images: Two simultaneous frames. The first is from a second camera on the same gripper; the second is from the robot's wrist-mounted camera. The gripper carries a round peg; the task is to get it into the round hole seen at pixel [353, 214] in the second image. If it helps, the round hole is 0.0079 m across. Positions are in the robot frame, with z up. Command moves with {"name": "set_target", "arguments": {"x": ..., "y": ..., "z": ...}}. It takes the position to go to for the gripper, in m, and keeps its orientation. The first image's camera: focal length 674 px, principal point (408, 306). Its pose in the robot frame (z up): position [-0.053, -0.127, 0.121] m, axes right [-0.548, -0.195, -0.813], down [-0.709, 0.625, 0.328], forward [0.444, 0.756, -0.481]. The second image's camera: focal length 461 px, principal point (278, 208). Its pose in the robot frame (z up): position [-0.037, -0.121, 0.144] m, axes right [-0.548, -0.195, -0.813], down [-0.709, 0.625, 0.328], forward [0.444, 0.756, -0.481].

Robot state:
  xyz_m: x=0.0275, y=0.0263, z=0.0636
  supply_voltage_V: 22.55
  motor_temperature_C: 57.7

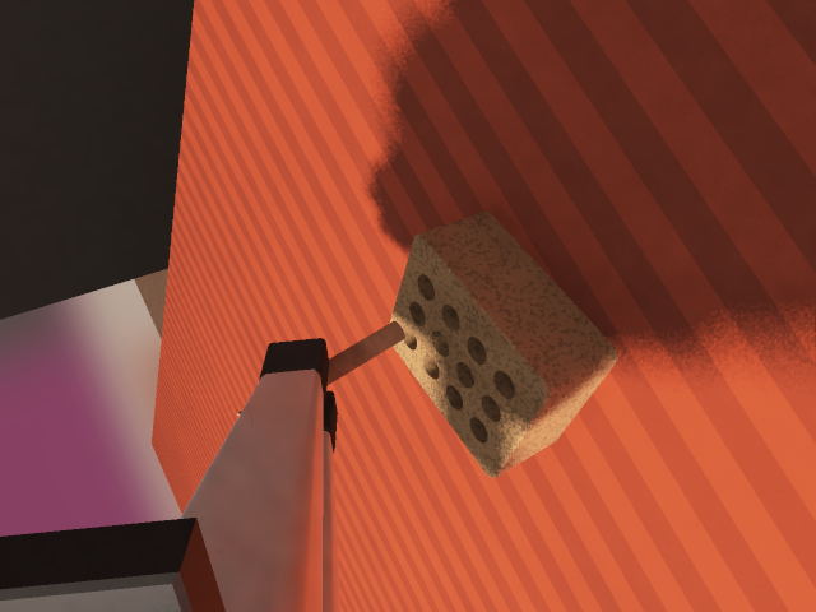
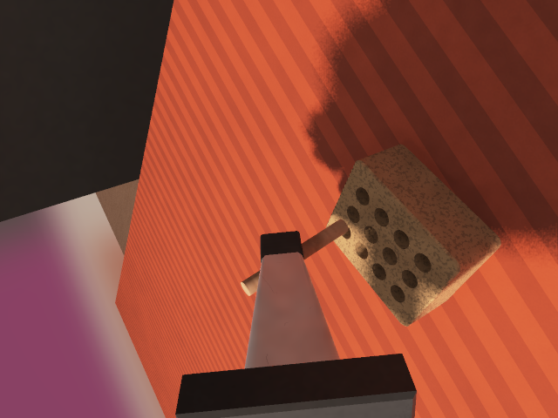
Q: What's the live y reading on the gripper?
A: 0.0263
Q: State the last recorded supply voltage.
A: 22.55 V
